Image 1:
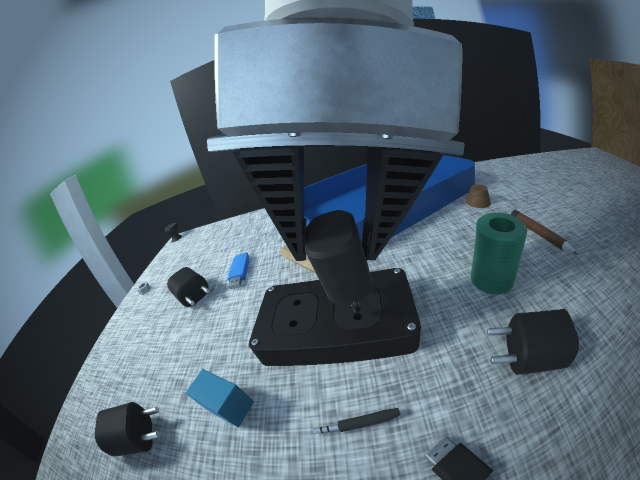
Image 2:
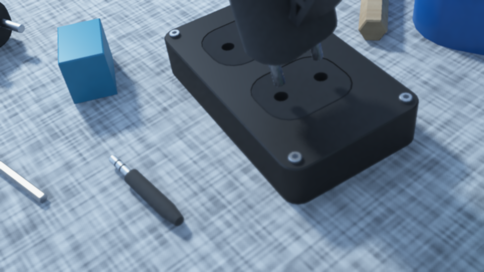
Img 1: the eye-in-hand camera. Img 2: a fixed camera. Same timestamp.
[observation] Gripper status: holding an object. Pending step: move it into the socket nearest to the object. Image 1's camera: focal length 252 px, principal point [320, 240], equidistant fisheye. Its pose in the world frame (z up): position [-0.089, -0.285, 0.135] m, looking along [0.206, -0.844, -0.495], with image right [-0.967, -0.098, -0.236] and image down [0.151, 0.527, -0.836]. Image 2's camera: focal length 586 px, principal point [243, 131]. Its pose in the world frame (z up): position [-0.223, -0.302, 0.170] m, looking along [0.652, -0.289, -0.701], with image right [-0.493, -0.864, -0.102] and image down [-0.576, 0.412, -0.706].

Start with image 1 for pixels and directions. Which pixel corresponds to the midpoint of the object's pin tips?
[355, 297]
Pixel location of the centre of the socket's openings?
[357, 305]
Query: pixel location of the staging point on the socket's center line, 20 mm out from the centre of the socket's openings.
[352, 282]
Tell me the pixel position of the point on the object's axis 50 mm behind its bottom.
[330, 234]
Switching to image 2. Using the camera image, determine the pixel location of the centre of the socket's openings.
[301, 86]
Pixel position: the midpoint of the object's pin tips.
[299, 70]
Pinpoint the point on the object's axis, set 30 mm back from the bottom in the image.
[283, 4]
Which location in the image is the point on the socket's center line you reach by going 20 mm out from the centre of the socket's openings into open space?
[299, 45]
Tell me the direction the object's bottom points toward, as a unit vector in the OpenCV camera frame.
[0.25, 0.69, 0.68]
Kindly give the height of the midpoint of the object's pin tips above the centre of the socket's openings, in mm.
8.0 mm
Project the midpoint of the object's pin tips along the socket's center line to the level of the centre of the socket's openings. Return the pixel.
[299, 86]
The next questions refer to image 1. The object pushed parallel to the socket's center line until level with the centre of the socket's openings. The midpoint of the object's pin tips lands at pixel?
[357, 306]
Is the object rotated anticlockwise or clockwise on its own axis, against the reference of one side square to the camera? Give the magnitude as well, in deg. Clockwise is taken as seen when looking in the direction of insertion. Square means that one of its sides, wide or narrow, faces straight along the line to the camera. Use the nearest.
Clockwise, 8°
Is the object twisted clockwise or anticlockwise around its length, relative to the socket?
Anticlockwise
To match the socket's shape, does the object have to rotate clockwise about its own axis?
Yes
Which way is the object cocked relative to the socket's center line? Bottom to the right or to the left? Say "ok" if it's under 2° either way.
Right
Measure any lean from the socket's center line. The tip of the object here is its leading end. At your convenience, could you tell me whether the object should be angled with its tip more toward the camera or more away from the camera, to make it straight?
Toward
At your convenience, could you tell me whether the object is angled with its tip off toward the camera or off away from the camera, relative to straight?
Away
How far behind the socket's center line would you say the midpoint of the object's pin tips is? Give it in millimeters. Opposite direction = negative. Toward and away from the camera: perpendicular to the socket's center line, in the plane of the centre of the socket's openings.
-0.5
